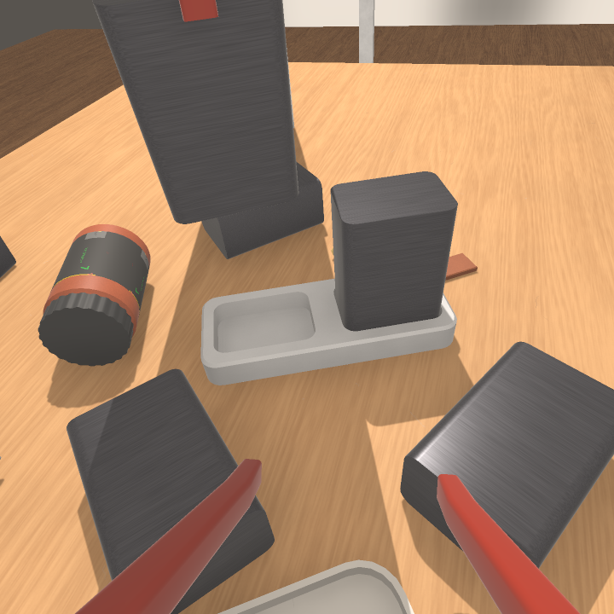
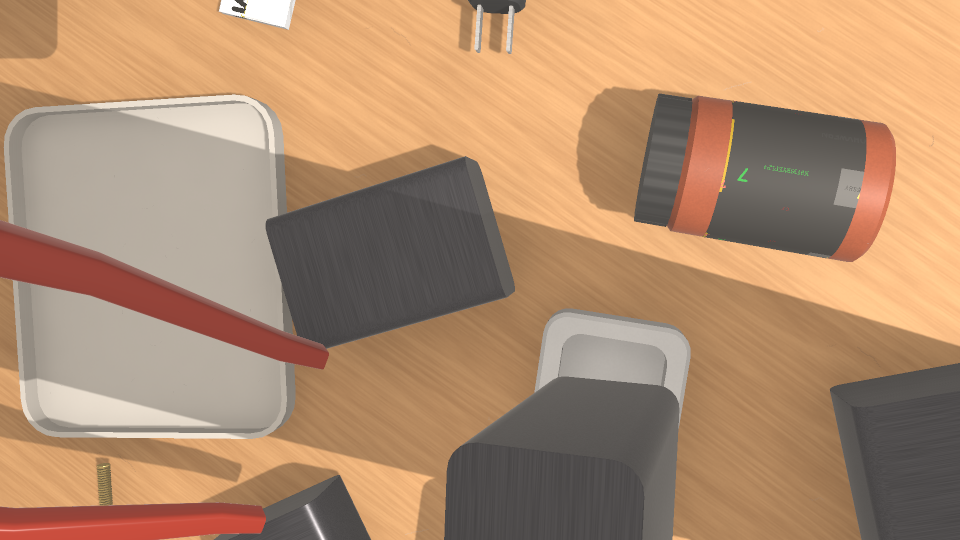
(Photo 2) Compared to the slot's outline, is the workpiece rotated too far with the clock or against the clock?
against
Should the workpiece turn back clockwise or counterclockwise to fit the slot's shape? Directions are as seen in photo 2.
clockwise
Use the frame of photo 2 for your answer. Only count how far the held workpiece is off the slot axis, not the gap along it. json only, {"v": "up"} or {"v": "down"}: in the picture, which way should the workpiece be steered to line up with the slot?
{"v": "down"}
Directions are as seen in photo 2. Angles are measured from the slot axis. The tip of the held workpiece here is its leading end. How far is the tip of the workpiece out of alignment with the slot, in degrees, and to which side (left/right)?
9 degrees, right
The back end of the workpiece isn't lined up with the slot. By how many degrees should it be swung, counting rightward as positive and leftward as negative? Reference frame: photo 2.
+9°
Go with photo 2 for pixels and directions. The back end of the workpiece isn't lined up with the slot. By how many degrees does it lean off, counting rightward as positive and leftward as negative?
-9°
